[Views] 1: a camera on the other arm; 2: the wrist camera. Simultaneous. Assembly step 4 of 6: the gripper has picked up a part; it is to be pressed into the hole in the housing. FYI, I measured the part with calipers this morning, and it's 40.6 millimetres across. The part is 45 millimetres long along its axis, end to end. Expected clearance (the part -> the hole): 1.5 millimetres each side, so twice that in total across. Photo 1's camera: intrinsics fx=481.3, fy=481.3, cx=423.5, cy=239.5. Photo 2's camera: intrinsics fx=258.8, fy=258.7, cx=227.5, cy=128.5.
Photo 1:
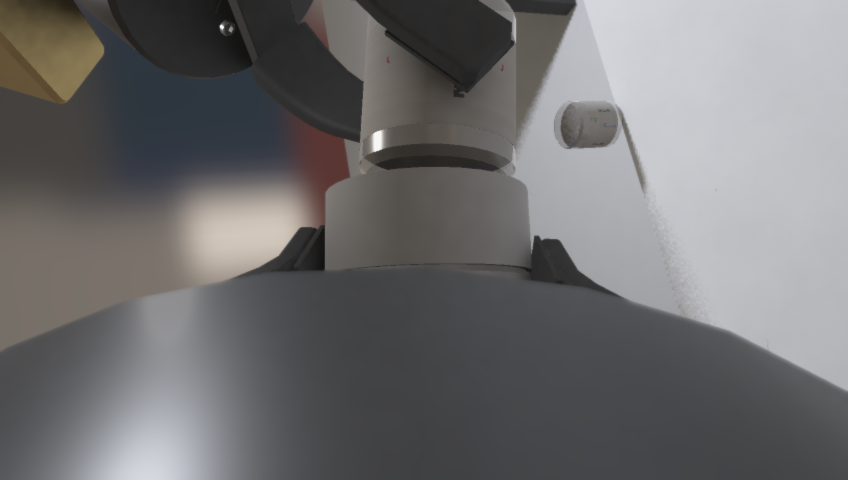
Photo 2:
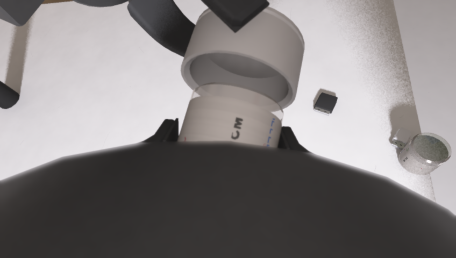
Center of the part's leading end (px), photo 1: [436, 179]
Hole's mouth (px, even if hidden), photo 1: [426, 197]
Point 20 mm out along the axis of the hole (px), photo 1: [424, 123]
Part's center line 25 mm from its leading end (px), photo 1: [439, 89]
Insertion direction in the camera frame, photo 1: [0.02, 0.99, -0.16]
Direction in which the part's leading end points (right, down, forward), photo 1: [-0.04, 0.99, -0.17]
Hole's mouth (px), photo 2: [236, 87]
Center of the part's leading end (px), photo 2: [238, 102]
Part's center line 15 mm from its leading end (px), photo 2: [230, 134]
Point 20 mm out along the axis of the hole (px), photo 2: [225, 129]
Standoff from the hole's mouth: 5.4 mm
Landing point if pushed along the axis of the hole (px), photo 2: [241, 91]
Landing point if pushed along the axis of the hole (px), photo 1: [437, 199]
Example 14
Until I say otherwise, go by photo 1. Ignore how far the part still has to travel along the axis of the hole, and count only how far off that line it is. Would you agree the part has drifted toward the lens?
No
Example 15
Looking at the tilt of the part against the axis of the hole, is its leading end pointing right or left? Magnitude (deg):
Left, 3 degrees
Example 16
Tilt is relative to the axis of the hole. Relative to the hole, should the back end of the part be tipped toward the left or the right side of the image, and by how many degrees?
Toward the left side, 3 degrees
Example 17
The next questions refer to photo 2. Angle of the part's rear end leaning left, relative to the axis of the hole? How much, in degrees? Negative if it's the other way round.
0
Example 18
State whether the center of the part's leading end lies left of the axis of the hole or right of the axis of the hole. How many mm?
Right, 2.2 mm
